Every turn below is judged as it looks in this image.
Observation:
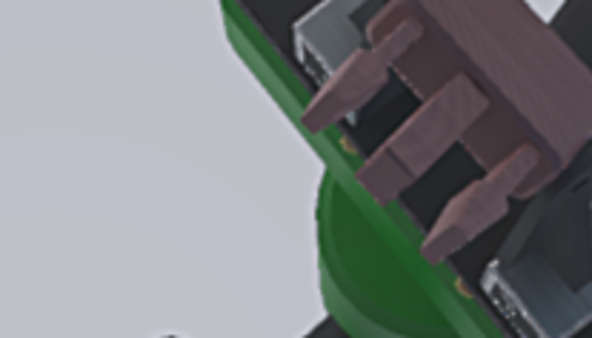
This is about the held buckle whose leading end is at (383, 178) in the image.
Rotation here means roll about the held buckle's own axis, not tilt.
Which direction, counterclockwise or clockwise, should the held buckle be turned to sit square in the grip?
Counterclockwise
